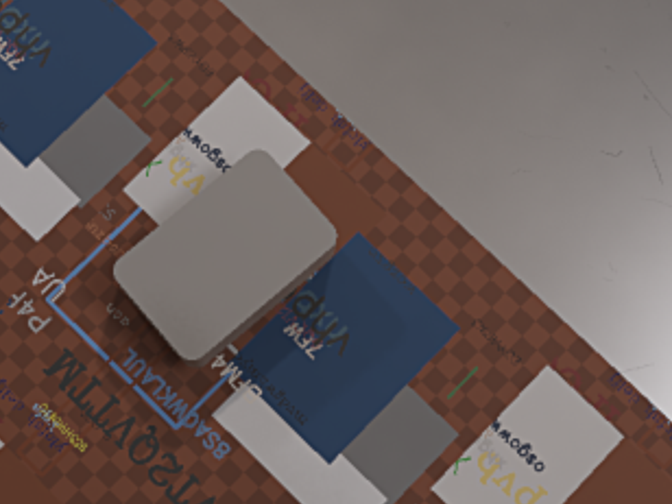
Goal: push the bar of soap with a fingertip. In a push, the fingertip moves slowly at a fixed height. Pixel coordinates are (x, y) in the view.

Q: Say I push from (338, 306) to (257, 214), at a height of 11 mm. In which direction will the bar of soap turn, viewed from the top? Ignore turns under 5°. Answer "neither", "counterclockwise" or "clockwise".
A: counterclockwise
